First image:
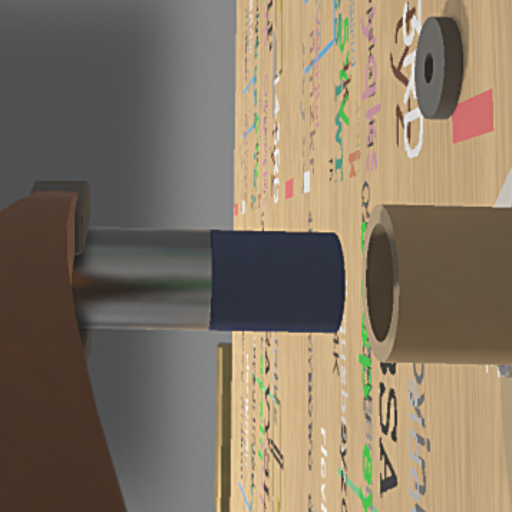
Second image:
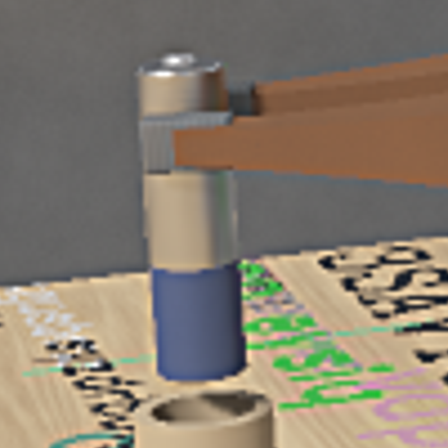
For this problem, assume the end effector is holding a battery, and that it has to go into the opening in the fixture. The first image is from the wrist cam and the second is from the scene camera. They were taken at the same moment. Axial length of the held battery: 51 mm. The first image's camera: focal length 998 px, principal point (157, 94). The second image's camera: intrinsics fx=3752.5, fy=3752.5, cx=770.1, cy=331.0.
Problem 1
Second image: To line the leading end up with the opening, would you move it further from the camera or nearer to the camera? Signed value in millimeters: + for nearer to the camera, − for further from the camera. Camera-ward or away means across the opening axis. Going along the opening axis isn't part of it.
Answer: 0
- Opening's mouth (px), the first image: (379, 282)
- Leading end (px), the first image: (336, 282)
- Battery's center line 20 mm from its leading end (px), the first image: (197, 279)
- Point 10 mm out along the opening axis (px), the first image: (310, 280)
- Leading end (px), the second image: (202, 371)
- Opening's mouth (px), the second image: (203, 408)
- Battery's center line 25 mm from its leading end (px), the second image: (191, 219)
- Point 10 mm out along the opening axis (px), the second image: (198, 348)
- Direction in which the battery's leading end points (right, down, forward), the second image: [0.03, 0.96, 0.27]
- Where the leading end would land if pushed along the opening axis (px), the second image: (205, 408)
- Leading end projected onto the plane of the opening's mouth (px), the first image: (379, 283)
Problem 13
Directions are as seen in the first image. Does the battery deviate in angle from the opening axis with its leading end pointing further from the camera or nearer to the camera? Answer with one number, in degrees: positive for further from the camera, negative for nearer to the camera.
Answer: 0
